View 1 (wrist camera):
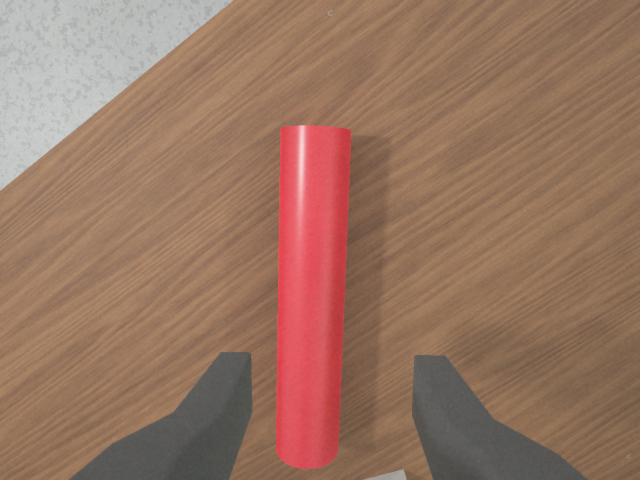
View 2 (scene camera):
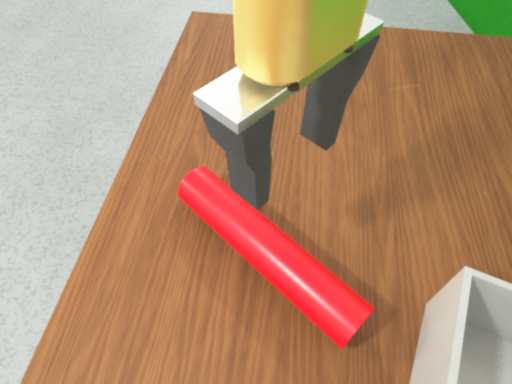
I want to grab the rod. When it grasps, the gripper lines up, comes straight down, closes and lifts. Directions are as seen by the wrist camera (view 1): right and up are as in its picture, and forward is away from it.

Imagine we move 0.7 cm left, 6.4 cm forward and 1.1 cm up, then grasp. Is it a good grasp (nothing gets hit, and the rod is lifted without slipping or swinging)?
No
